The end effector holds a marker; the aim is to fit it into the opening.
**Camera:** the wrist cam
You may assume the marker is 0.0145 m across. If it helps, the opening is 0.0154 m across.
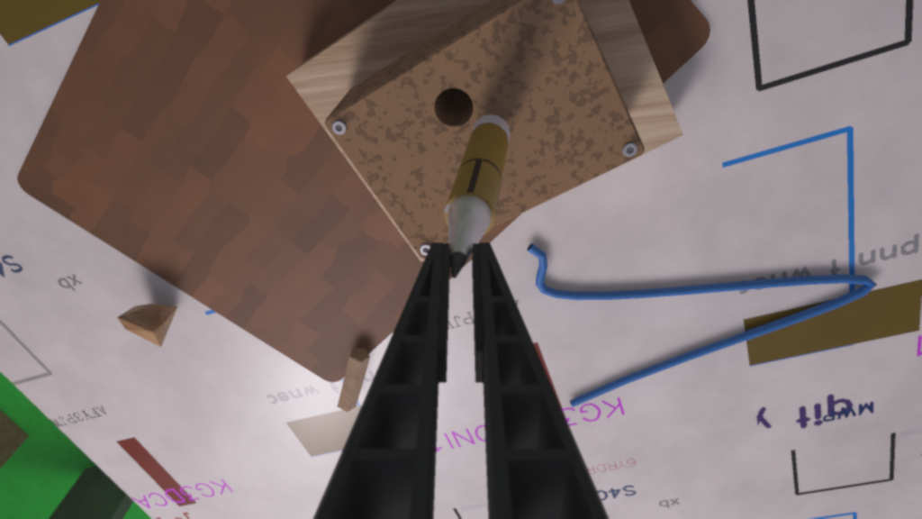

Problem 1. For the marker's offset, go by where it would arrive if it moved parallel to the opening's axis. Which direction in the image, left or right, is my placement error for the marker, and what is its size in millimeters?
Right, 15.7 mm

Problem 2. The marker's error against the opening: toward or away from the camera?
Away

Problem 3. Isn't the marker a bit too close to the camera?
No

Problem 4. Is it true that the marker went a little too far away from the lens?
Yes

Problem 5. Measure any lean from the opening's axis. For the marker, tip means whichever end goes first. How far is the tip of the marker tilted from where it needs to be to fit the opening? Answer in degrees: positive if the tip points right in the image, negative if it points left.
+4°
